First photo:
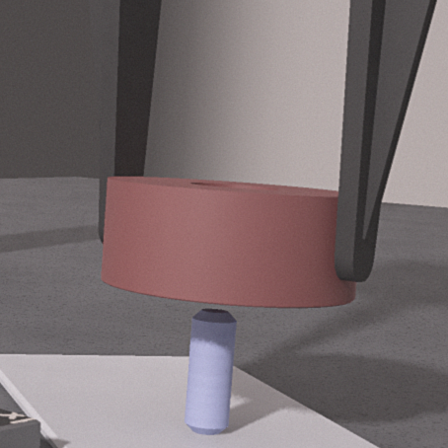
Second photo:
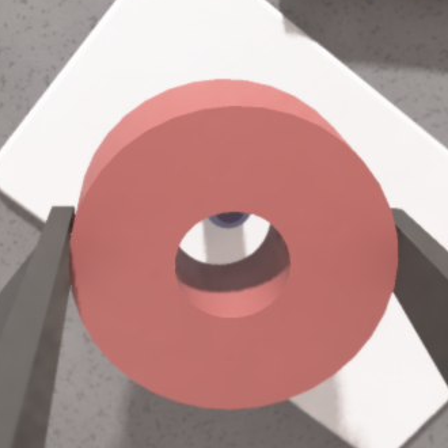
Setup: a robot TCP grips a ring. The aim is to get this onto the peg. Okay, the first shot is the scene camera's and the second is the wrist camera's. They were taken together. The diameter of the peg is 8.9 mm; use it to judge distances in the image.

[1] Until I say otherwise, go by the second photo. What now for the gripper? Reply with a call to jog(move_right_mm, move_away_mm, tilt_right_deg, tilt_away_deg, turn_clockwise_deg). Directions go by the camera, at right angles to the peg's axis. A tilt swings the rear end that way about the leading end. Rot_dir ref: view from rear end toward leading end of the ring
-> jog(2.1, 0.7, 0, 0, 0)
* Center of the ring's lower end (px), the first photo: (226, 287)
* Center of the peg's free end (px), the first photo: (215, 310)
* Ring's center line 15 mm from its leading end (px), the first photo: (232, 212)
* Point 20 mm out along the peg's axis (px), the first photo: (222, 211)
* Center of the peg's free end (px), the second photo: (229, 209)
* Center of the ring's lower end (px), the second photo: (220, 218)
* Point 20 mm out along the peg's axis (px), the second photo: (243, 252)
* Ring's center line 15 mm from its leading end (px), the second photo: (228, 252)
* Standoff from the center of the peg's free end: 0.005 m
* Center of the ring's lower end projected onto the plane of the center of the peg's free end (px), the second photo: (217, 208)
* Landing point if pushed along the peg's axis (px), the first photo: (224, 312)
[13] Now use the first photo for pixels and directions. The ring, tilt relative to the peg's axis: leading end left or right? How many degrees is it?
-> 0 degrees
